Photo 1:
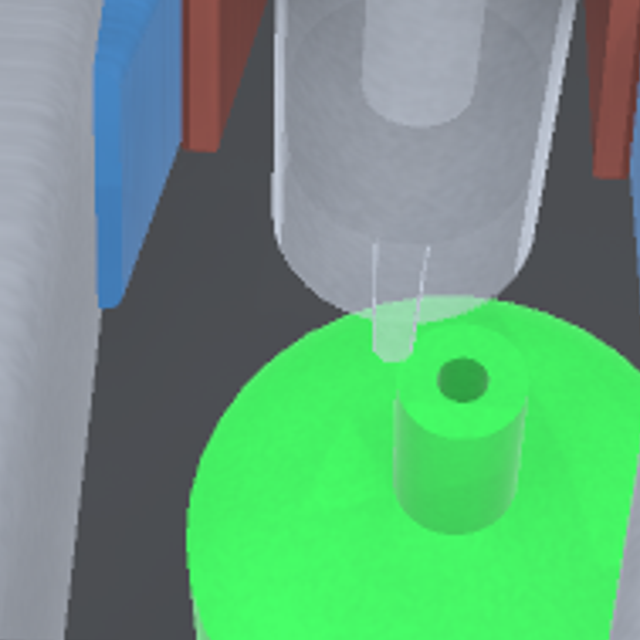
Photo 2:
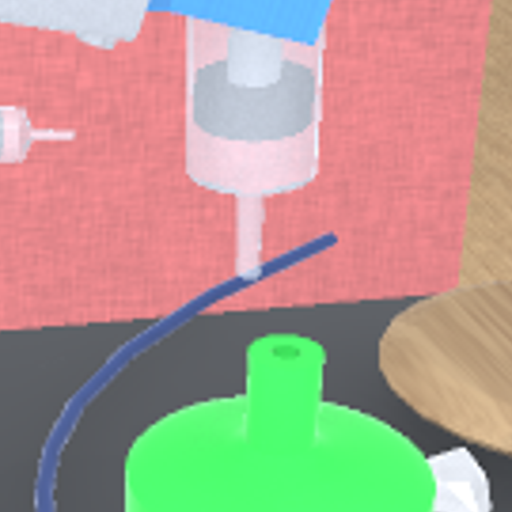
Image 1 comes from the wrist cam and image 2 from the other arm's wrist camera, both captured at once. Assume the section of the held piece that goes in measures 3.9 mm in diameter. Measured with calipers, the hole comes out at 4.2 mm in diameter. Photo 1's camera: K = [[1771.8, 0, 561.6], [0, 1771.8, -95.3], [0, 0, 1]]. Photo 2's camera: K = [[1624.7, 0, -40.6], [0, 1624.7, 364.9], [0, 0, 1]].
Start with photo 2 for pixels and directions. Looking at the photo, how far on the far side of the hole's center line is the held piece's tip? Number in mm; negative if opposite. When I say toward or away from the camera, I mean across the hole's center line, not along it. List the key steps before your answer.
Photo 2: tip at [248, 274], hole at [286, 351]
Photo 1: tip at [392, 344], hole at [462, 380]
Let g be the gap along the axis, d the offset away from photo 2's camera, and s the offset to the right in photo 2
s ≈ -6.1 mm
In photo 2 it looks 10.9 mm out along the axis: 0.89 g + 0.46 d + 0.01 s = 10.9
In photo 1 it looks -5.5 mm across the axis (right is positive): -0.93 d + 0.38 s = -5.5
Solving: g = 10.5 mm, d = 3.4 mm
Final answer: 3.4

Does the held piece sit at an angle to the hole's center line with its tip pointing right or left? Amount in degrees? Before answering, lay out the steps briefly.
Tip at [248, 274]
30 mm back along its center line: [254, 78]
If it were straight, that would be at [258, 75]
The difference has a component of 4.2 px left
At about 7.43 px/mm, that's 4.2 / 7.43 = 0.6 mm
Its top leans asin(0.6 / 30) = 1° that way, so its tip points right
Final answer: 1° right

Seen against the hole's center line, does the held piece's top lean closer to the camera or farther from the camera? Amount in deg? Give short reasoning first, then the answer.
Tip at [248, 274]
30 mm back along its center line: [254, 78]
If it were straight, that would be at [258, 75]
The difference has a component of 3.4 px closer to the camera
At about 2.31 px/mm, that's 3.4 / 2.31 = 1.5 mm
Its top leans asin(1.5 / 30) = 3° that way, so its tip points farther from the camera
Final answer: 3° closer
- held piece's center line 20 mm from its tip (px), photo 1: [408, 181]
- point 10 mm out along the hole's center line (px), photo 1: [468, 306]
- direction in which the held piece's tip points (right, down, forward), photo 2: [0.06, 0.86, 0.51]
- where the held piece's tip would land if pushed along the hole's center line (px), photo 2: [244, 338]
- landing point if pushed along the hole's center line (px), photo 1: [390, 422]
